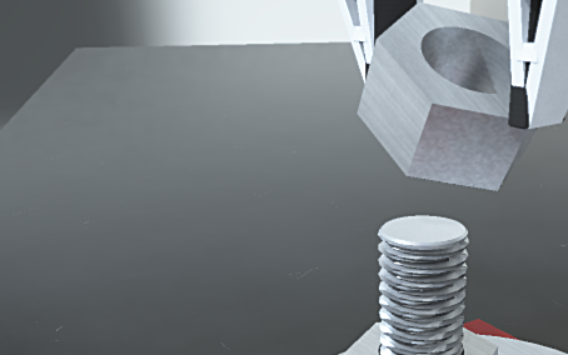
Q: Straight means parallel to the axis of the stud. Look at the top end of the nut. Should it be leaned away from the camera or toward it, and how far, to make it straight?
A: Away from the camera, 25.9 degrees
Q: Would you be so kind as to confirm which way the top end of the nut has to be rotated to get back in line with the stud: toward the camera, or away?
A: Away
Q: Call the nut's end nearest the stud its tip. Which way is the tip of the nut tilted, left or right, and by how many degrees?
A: Left, 15.8 degrees
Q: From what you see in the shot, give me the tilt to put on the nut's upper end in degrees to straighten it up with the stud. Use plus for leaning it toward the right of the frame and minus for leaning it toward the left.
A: -15.8°
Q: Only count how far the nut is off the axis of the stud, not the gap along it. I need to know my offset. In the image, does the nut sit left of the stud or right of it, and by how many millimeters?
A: Right of it, 4.8 mm
